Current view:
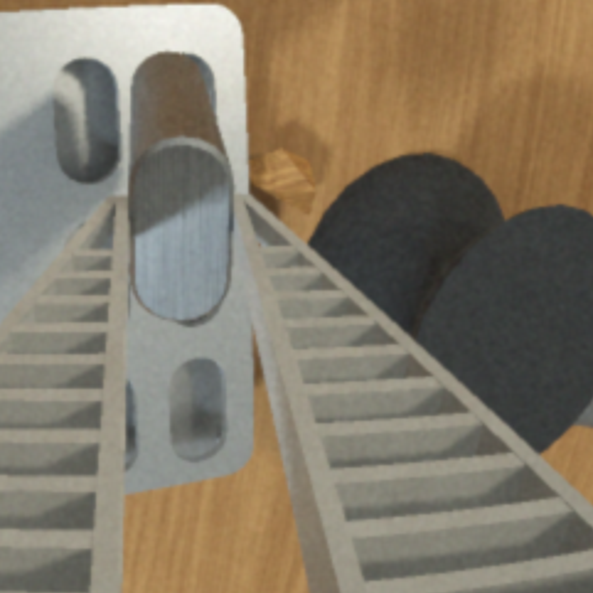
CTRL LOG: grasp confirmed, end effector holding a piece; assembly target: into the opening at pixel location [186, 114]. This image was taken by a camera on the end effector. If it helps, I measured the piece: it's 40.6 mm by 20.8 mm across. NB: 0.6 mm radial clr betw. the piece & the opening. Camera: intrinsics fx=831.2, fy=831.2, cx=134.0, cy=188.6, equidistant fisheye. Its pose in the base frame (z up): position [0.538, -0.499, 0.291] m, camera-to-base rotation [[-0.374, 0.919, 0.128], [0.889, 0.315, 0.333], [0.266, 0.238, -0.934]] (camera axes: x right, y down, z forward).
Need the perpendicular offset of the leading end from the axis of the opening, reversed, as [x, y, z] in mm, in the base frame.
[-6.1, 17.2, 0.2]
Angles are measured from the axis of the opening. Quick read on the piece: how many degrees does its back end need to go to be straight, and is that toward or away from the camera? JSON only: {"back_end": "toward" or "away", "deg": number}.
{"back_end": "away", "deg": 13}
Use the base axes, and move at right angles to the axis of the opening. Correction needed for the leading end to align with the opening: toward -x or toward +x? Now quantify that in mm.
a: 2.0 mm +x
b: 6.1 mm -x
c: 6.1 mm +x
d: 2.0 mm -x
b
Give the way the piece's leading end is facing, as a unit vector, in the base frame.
[-0.22, 0.20, -0.96]
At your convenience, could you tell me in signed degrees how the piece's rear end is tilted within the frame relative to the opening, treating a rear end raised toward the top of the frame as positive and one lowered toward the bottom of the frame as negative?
-16°
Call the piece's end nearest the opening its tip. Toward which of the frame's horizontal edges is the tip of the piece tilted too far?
Toward the top edge
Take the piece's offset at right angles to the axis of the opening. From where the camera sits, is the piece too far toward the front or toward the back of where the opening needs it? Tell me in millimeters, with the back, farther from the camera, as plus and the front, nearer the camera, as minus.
-18.1 mm
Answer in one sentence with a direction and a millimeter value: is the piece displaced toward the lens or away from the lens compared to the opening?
It is displaced 18.1 mm toward the lens.
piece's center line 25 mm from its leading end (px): (170, 146)
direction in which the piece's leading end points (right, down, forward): [0.00, -0.37, 0.93]
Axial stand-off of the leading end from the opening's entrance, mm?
Can't tell exactly from this far: probably 25 to 54 mm. A closer look would settle it.
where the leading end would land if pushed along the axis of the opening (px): (134, 113)
